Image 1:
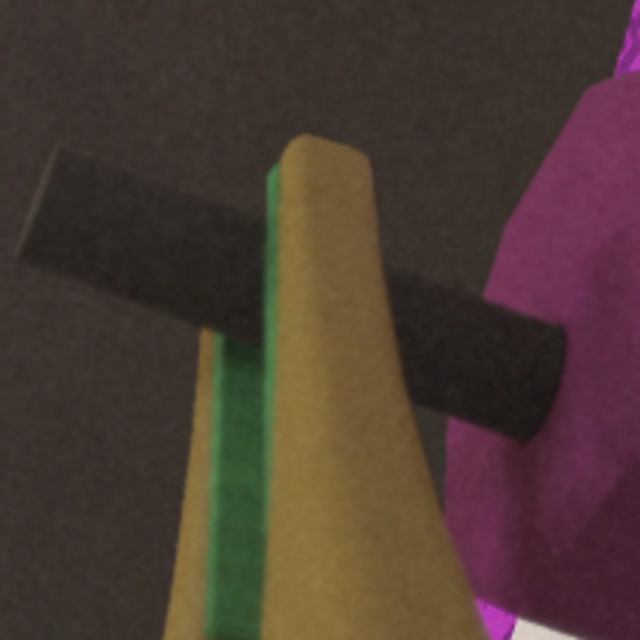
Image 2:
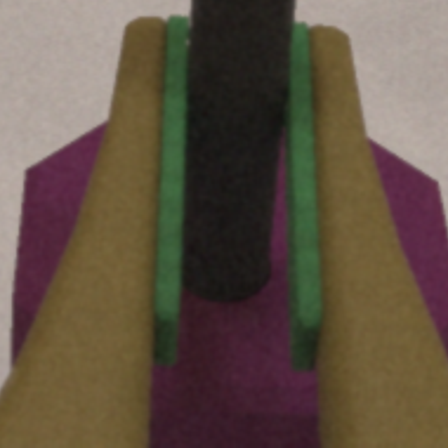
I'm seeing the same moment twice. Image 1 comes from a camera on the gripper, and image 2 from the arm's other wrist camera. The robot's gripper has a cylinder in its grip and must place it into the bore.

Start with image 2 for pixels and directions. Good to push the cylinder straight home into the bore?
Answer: Yes. It's lined up and straight, so guide it straight in.
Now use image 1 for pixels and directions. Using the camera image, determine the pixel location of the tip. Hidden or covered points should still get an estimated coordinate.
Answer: (537, 383)
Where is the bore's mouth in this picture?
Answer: (540, 383)
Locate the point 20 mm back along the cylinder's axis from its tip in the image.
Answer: (231, 272)
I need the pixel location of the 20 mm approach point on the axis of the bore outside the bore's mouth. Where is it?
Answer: (234, 272)
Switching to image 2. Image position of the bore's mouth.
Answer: (222, 265)
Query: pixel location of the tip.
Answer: (221, 264)
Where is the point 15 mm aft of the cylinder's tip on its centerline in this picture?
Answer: (234, 110)
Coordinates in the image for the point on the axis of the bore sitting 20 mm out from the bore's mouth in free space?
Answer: (240, 57)
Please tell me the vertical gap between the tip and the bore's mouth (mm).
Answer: 0
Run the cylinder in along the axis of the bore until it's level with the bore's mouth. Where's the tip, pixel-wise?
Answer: (221, 265)
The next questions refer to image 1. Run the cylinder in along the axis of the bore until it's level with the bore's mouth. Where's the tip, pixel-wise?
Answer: (539, 384)
